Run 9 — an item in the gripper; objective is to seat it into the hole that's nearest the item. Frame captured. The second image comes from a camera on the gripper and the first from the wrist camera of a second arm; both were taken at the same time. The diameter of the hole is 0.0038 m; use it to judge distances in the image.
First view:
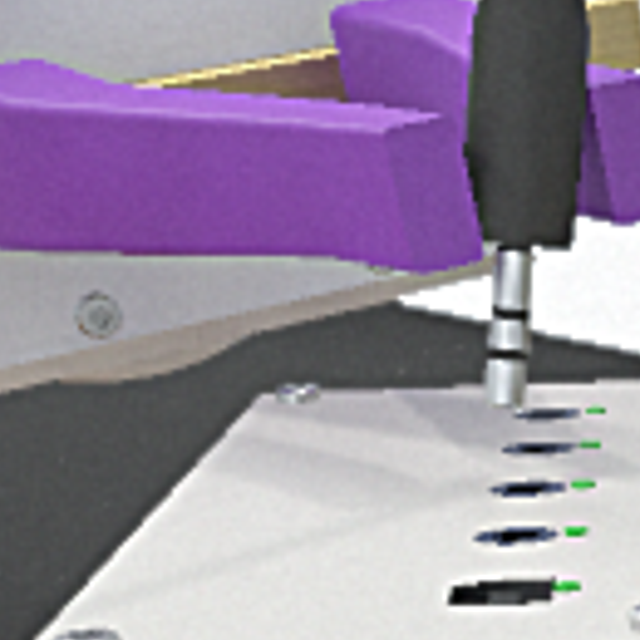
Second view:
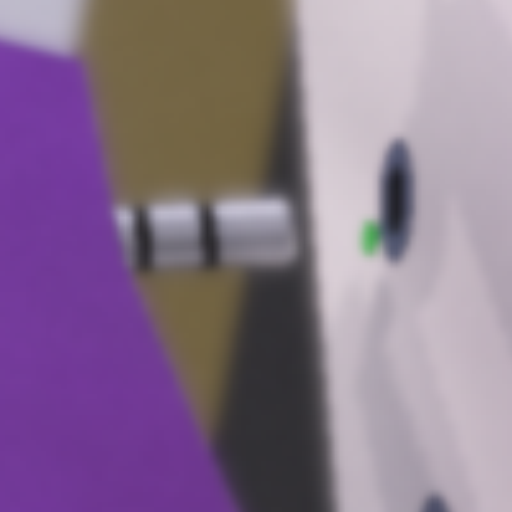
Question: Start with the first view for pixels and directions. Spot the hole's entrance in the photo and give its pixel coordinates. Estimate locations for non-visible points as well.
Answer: [528, 489]
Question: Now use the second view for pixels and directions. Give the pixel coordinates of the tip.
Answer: [292, 231]
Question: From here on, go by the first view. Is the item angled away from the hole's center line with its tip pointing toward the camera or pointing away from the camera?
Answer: toward
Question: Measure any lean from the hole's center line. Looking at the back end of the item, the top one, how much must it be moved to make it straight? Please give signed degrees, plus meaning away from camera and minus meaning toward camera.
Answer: -5°
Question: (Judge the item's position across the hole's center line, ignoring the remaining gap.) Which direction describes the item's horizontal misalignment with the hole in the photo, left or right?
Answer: Left
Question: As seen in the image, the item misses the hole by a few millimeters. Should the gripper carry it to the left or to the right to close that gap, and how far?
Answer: To the right, 1.5 mm
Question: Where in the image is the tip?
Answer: [503, 408]
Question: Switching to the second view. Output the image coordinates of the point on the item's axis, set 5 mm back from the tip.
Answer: [200, 236]
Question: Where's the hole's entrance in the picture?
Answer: [396, 200]
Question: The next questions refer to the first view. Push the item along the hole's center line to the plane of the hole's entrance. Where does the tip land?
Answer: [510, 482]
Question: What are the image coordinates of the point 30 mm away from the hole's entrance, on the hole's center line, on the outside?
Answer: [497, 133]
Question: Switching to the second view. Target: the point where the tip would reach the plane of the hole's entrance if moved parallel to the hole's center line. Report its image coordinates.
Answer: [411, 244]
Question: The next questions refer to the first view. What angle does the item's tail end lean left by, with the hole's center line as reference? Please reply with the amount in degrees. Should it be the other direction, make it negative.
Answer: -9
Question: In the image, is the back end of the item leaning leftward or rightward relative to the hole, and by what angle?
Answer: Rightward, 9°
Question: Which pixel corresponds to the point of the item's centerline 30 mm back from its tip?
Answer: [530, 53]
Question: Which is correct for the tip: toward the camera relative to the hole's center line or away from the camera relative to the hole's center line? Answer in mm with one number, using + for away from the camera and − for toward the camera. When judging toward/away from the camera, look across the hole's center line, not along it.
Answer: +3.5
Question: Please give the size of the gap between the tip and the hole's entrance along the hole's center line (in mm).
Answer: 6.6 mm
